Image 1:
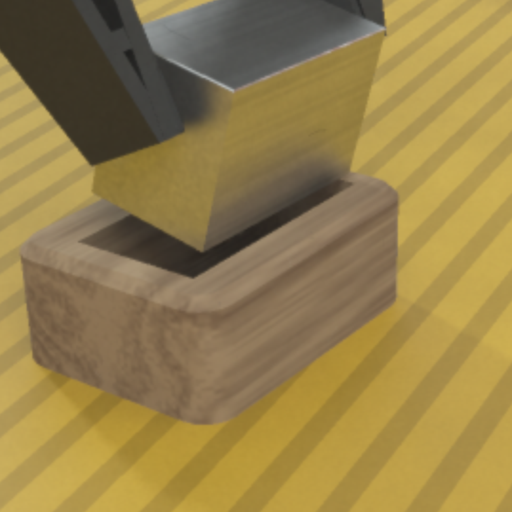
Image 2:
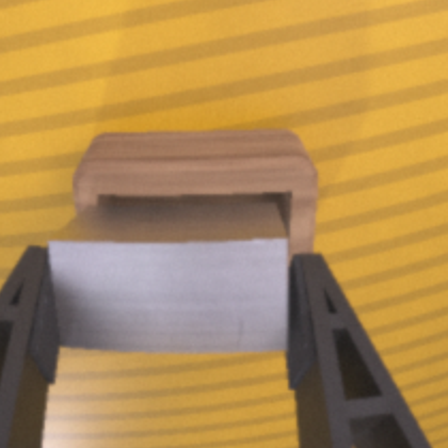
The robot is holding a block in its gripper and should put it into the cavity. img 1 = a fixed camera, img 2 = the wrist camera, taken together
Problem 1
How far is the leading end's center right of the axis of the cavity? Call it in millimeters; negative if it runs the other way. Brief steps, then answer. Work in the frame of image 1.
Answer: Leading end at (225, 183), cavity at (221, 211)
Gap along the axis ≈ 3.8 mm
Pushed straight in, it lands at (226, 204)
Its miss has a component of 5.9 px right
Scale that way ≈ 5.83 px/mm
Offset = 5.9 / 5.83 = 1.0 mm
Final answer: +1.0
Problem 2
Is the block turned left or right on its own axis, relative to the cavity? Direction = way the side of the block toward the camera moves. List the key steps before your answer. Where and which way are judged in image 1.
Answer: Across its leading end, its midline runs from (173, 156) to (280, 211)
Matched to the cavity, that would run from (174, 155) to (279, 212)
So it's rolled about 2° right
Final answer: right
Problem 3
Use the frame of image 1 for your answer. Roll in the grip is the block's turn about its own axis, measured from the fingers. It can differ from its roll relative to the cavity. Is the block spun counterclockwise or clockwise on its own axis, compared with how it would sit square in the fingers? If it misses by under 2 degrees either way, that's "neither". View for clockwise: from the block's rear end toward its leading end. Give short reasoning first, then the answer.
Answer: Across its leading end, its midline runs from (173, 156) to (280, 211)
Square in the fingers, that would run from (176, 155) to (277, 213)
So it's rolled about 4° counterclockwise
Final answer: counterclockwise
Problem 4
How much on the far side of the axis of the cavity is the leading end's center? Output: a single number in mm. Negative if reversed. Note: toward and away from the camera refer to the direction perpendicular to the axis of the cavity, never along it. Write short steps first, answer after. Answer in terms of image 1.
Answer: Image 1: leading end at (225, 183), cavity at (221, 211)
Image 2: leading end at (182, 252), cavity at (195, 239)
Let g be the gap along the axis, d the offset away from image 1's camera, and s the offset to the right in image 1
s ≈ 1.0 mm
In image 1 it looks 4.8 mm out along the axis: 0.91 g + 0.4 d = 4.8
In image 2 it looks -3.0 mm across the axis (right is positive): -0.76 d - 0.65 s = -3.0
Solving: g = 3.9 mm, d = 3.1 mm
Final answer: +3.1
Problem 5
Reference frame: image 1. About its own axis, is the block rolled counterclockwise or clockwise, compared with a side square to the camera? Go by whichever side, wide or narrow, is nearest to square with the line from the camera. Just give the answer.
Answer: clockwise
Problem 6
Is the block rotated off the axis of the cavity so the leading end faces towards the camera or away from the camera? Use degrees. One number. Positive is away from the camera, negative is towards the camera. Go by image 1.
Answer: +6
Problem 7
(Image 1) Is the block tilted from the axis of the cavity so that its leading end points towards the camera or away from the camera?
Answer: away
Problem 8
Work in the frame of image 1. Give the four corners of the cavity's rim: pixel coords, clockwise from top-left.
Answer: (77, 241), (244, 155), (355, 183), (193, 278)
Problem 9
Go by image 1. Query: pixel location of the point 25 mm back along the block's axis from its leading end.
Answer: (253, 48)
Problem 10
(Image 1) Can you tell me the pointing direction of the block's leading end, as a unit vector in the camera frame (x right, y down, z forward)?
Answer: [-0.18, 0.80, 0.57]
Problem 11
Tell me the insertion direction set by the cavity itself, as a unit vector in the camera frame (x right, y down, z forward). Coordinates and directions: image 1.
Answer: [0.03, 0.86, 0.51]
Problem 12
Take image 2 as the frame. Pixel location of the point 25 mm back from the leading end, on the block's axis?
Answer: (169, 294)
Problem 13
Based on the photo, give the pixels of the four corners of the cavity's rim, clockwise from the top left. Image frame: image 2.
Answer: (96, 194), (292, 191), (287, 277), (105, 280)
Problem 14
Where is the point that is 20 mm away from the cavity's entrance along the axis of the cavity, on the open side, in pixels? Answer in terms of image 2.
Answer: (194, 288)
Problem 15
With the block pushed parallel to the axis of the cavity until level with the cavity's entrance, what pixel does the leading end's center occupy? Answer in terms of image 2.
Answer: (182, 244)
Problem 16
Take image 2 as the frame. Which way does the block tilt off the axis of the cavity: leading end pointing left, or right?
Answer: right
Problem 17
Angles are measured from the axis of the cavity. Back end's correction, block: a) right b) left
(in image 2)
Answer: a
